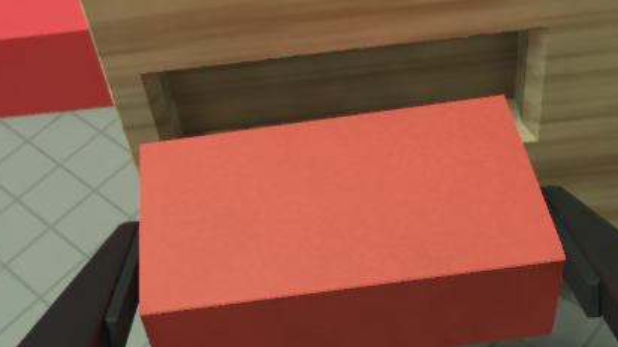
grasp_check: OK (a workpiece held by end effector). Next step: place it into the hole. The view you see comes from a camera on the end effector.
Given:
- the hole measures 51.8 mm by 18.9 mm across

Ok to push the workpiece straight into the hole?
Not yet. Tilt the workpiece's back end 3° left, pivoting on its leading end. Shift the workpiece 3.9 mm right and 2.1 mm to the near side. Then guide it straight in.
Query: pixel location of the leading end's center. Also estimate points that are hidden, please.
[324, 158]
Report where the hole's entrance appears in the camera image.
[346, 108]
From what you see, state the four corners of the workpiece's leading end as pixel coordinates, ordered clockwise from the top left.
[140, 143], [503, 94], [496, 172], [161, 217]
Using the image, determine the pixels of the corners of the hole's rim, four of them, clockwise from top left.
[156, 81], [532, 38], [525, 133], [181, 169]
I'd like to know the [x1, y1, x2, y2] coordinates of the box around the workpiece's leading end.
[140, 94, 503, 217]
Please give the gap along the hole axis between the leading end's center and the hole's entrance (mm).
7.2 mm
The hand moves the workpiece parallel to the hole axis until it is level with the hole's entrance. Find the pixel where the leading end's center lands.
[320, 121]
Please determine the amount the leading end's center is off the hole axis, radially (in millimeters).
4.4 mm
